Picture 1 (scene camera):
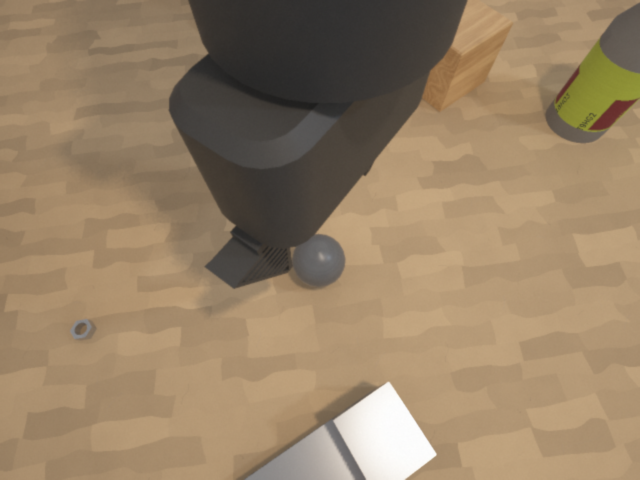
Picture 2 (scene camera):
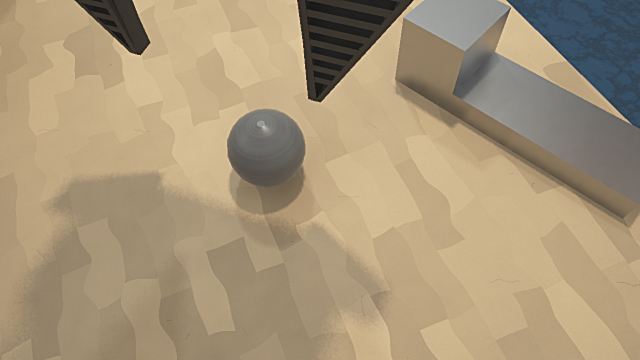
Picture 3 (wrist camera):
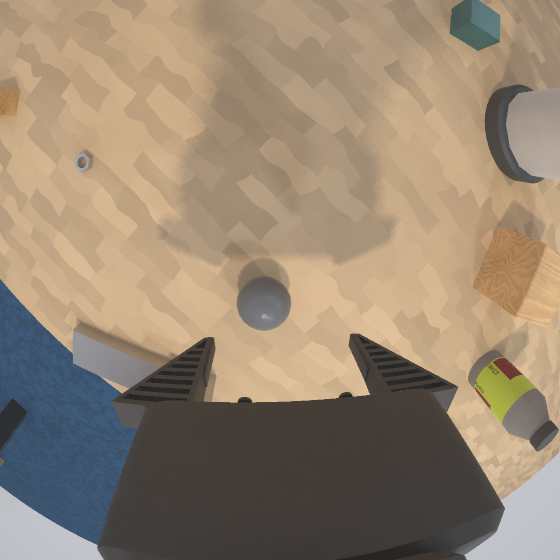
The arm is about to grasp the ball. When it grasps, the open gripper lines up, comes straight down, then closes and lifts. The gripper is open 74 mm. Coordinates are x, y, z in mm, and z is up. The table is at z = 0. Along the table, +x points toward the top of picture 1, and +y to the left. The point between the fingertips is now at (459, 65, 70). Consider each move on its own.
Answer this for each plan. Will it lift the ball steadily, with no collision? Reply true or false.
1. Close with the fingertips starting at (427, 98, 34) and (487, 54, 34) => false
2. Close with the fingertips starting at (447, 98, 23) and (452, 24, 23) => true
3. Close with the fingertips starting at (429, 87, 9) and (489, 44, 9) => true
